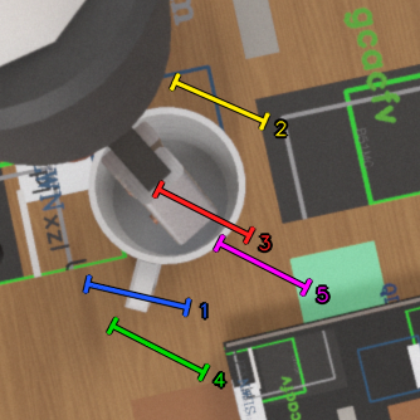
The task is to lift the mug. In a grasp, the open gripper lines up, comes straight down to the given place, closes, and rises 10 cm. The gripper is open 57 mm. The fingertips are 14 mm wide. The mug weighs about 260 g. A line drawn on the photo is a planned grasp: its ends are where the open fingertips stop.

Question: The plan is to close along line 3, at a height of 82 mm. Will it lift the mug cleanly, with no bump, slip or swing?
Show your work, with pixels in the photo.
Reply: Open fingertips: (158, 189) and (249, 235)
Way in: clear.
The fingers overlap it by 21 mm from their tips.
Width at the pads: 4 mm
Once gripped, the pads press on it head-on.
Weight: about 260 g
Center of mass: (166, 202), 38 mm horizontally from the middle of where it's gripped
The pads can hold that.
Answer: Yes.
